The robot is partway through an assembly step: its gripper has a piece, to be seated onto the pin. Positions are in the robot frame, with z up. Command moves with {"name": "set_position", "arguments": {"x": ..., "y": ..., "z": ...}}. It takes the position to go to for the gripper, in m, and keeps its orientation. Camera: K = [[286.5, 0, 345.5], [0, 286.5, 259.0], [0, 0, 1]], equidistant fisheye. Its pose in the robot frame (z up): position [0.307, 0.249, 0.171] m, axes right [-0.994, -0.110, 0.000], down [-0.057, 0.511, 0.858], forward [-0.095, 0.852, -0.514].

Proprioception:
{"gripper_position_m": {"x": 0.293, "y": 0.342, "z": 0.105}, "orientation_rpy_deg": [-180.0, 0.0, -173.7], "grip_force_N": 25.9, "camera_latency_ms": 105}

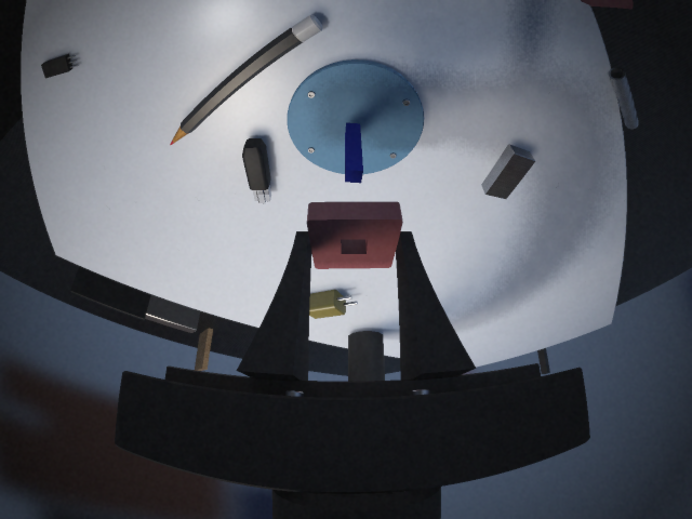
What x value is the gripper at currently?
0.293 m
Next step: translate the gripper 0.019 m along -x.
{"name": "set_position", "arguments": {"x": 0.274, "y": 0.342, "z": 0.105}}
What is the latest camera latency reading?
105 ms
